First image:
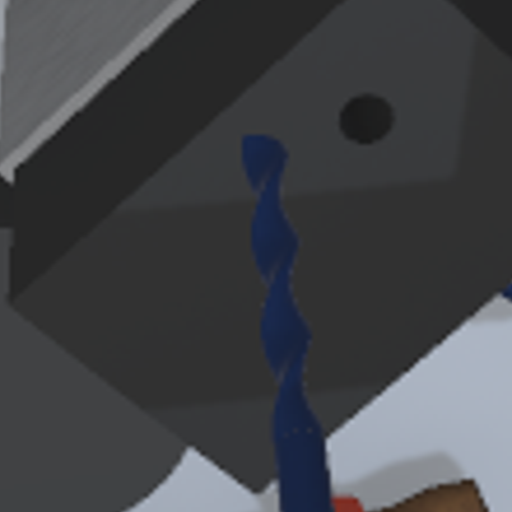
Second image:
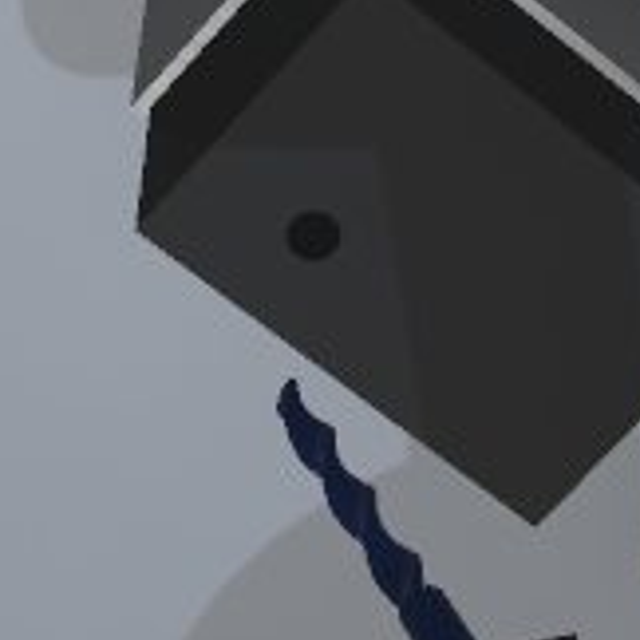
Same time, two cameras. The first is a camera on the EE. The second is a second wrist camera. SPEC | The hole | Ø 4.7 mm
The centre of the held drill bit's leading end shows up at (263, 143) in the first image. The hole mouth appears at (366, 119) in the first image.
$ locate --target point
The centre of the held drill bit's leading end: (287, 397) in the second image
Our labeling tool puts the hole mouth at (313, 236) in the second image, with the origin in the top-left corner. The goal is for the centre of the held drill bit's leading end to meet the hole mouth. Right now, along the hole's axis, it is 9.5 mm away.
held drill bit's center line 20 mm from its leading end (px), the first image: (287, 339)
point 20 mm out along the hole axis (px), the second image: (319, 362)
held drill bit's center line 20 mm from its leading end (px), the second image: (373, 531)
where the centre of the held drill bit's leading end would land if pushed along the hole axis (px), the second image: (286, 337)
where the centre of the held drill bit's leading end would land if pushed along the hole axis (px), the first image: (254, 89)
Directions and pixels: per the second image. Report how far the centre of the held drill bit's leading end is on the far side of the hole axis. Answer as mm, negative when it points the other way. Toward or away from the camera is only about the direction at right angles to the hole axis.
9
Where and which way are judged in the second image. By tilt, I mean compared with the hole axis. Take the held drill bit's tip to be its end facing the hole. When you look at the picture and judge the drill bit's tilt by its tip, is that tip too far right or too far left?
The tip is too far left.
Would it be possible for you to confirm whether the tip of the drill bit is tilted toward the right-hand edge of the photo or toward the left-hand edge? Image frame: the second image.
It is tilted toward the left-hand edge.
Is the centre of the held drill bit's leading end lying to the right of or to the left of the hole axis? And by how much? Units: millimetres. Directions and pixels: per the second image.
3 mm left
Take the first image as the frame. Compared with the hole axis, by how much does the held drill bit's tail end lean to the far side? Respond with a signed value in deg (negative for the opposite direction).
18
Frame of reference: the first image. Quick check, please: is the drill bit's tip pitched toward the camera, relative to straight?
Yes
